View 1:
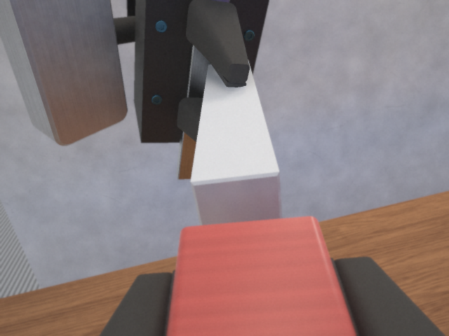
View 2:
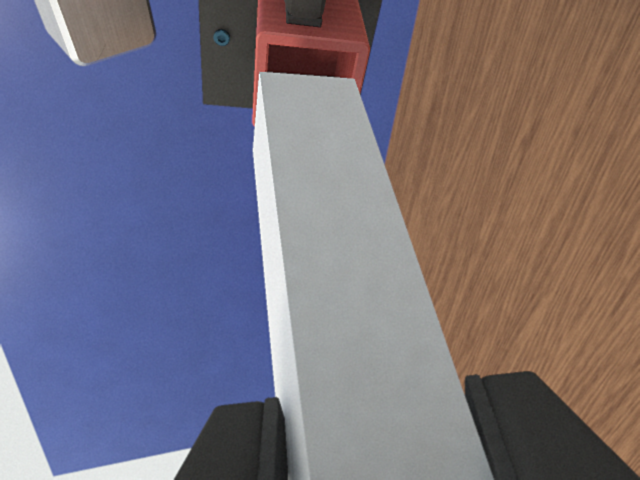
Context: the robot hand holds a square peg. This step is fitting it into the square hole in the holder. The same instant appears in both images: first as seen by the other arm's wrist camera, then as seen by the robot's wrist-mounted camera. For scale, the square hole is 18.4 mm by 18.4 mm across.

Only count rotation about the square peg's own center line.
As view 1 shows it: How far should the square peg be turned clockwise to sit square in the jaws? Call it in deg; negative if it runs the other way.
17
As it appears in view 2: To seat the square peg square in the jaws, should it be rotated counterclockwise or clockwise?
counterclockwise
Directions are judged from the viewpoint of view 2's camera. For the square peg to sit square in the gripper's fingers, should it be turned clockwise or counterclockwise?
counterclockwise
